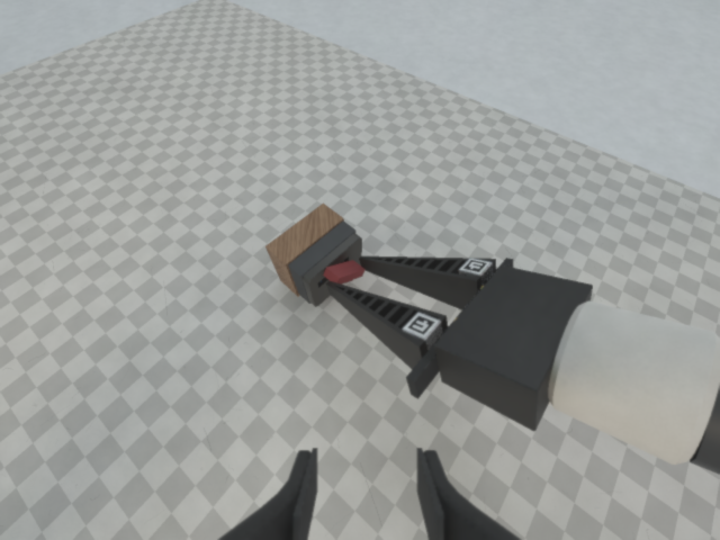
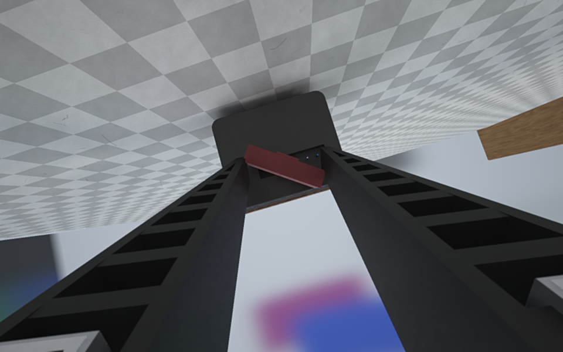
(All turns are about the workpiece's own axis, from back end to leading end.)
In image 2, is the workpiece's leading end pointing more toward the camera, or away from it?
Away

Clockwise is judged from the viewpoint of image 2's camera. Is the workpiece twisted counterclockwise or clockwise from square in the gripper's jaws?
Clockwise

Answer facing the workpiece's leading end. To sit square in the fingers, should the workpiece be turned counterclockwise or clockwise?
Clockwise
